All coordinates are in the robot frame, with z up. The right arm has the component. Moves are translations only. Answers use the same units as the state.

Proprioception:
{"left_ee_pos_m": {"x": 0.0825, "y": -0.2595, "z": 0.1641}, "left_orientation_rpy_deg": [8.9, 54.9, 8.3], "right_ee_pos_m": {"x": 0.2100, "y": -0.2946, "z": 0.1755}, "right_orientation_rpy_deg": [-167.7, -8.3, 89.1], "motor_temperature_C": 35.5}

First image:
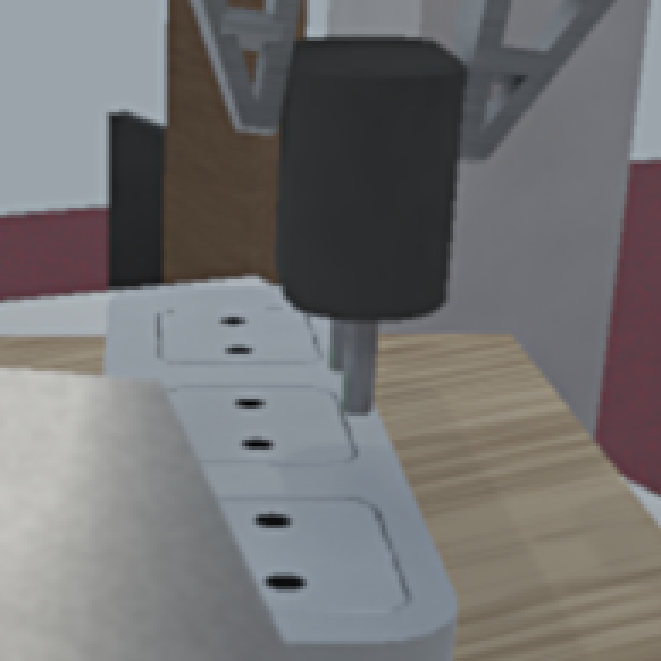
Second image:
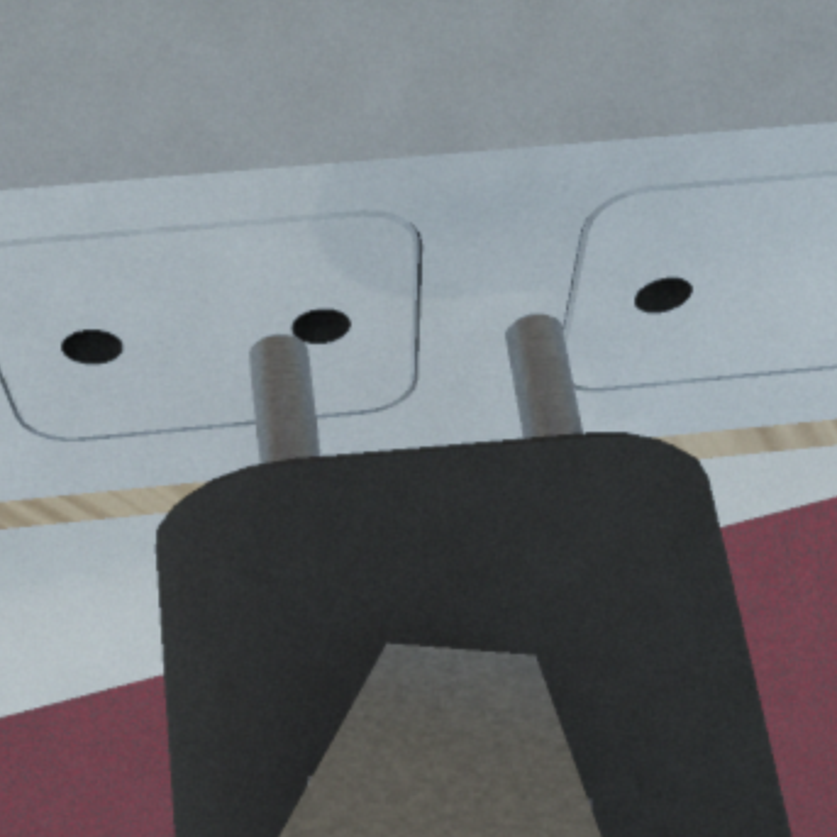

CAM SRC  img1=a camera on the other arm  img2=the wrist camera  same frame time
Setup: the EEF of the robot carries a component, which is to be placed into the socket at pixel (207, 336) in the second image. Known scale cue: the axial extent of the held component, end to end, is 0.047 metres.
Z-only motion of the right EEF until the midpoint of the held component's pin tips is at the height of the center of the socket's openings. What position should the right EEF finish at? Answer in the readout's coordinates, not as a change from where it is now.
{"x": 0.2100, "y": -0.2946, "z": 0.1653}
